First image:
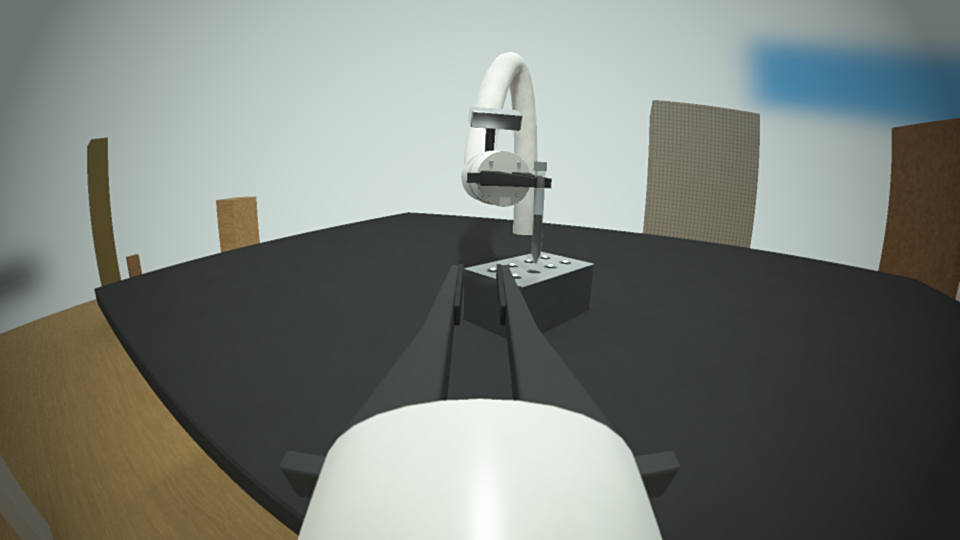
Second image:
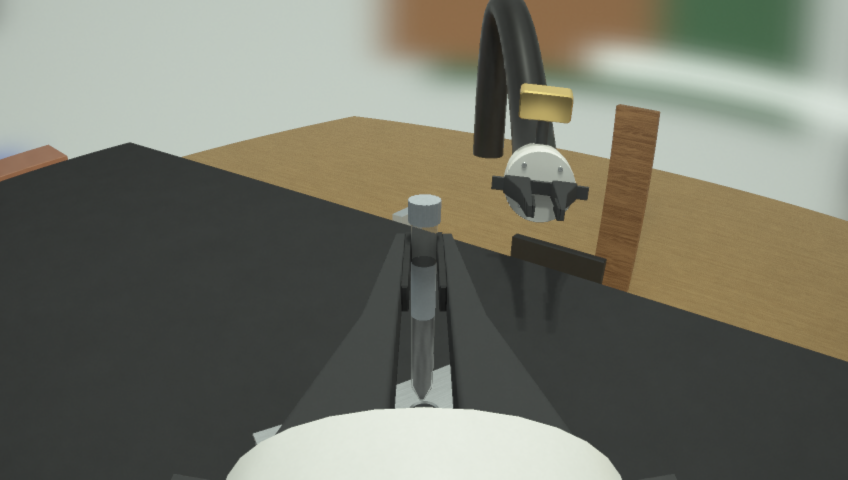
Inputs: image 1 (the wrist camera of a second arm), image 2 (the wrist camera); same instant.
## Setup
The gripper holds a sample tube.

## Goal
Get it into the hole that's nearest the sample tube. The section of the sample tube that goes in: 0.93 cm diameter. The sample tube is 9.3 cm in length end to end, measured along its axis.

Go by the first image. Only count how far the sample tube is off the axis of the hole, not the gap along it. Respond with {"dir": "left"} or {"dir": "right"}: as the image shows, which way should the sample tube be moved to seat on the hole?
{"dir": "left"}

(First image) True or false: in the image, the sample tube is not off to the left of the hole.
True
